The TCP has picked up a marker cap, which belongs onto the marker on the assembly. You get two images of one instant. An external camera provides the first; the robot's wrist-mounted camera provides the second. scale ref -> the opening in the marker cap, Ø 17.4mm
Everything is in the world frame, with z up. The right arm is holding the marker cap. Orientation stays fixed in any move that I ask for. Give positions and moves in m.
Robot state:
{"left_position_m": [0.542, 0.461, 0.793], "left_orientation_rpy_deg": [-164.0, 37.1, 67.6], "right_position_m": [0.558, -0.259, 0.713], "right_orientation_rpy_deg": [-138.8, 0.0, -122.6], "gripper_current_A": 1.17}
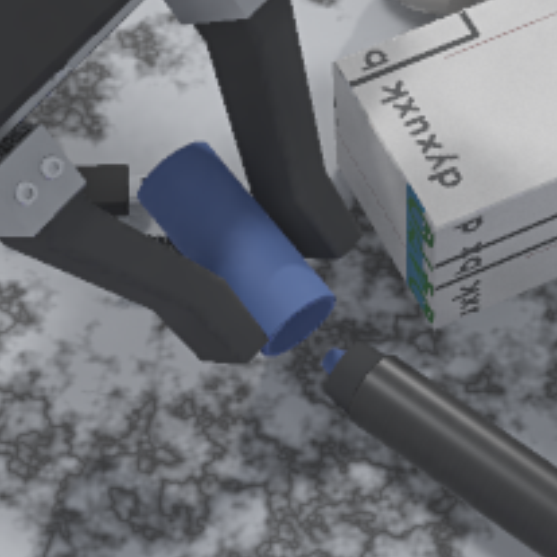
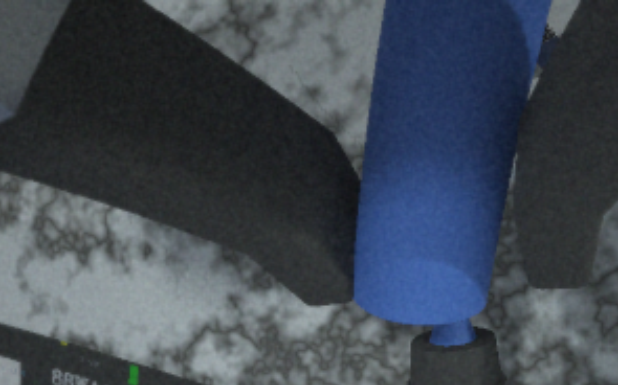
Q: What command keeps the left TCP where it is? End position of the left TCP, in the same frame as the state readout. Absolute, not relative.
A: [0.542, 0.461, 0.793]
